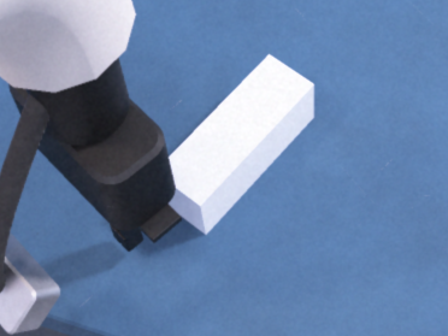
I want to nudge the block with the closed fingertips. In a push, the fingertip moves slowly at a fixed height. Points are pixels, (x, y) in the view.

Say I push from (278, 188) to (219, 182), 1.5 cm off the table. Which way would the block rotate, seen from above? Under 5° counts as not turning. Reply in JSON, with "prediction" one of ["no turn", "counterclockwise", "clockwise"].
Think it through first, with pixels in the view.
In the view, it goes mostly left.
The center of mass is at (238, 143). Projected to the push's height, it's at (238, 148).
The push's line passes below the center of mass.
Pushing left, below the center of mass, turns it clockwise.
Answer: {"prediction": "clockwise"}
